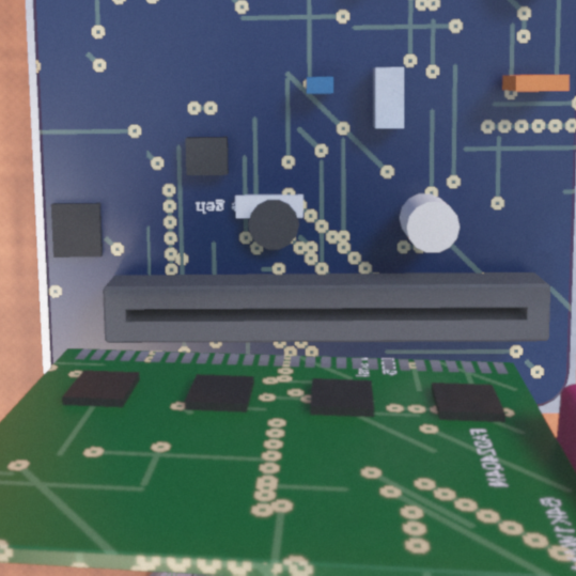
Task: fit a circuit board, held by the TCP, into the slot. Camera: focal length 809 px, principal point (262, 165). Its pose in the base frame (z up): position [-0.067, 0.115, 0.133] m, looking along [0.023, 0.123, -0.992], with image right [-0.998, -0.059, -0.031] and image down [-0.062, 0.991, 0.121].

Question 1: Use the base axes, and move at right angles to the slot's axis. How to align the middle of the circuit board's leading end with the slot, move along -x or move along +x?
-x
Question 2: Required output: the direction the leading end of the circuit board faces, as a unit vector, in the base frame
[-0.06, -0.02, -1.00]
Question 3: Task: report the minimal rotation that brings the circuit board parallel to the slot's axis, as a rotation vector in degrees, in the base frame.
[1, -3, 0]
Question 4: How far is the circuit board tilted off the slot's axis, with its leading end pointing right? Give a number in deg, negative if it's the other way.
4
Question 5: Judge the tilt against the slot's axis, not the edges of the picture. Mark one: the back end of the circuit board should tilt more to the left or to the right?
right
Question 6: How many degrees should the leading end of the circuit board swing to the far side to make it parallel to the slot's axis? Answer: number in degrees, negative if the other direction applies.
1
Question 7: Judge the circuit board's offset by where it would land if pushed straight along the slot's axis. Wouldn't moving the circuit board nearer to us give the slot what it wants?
Yes
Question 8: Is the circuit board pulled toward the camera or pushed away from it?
pushed
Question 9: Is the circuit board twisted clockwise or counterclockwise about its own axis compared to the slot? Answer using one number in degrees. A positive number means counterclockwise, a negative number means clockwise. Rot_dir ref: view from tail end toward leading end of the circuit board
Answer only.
-1
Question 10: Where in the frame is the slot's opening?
(324, 314)
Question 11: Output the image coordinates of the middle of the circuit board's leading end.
(285, 360)
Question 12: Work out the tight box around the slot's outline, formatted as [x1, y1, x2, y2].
[129, 307, 523, 321]
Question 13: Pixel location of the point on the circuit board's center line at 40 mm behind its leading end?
(254, 538)
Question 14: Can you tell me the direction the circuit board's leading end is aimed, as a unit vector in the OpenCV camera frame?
[0.09, -0.13, 0.99]
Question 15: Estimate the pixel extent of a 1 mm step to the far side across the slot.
6.6
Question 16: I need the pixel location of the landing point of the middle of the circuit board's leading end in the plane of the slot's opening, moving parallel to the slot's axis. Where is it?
(285, 329)
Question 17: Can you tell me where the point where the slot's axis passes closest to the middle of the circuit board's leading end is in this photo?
(329, 344)
